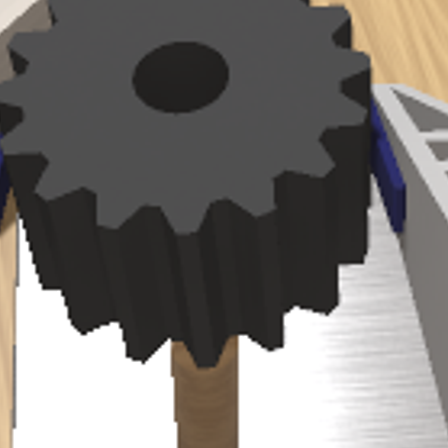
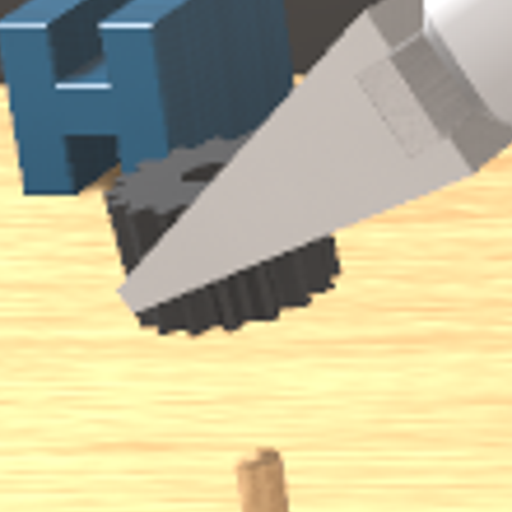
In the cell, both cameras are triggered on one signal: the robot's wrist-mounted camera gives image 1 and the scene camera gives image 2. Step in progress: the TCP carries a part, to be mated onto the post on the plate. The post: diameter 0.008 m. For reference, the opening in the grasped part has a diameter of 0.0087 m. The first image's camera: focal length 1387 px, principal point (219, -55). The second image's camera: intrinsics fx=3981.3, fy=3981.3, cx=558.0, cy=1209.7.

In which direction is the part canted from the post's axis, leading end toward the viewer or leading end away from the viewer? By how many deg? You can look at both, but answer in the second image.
away, 1 degree

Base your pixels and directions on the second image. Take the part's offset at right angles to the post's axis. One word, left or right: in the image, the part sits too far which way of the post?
right
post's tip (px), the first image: (203, 339)
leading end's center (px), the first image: (200, 215)
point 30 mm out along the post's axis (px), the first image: (199, 197)
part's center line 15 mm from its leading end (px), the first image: (186, 116)
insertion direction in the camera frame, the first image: [0.01, 0.68, 0.73]
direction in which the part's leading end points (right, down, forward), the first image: [0.08, 0.74, 0.67]
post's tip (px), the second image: (257, 458)
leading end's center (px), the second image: (238, 294)
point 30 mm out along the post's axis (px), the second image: (232, 281)
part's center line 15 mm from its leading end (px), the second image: (216, 205)
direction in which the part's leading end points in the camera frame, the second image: [0.20, 0.82, 0.53]
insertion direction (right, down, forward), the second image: [0.09, 0.85, 0.52]
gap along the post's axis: 28.0 mm
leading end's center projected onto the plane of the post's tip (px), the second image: (262, 458)
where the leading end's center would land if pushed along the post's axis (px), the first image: (204, 346)
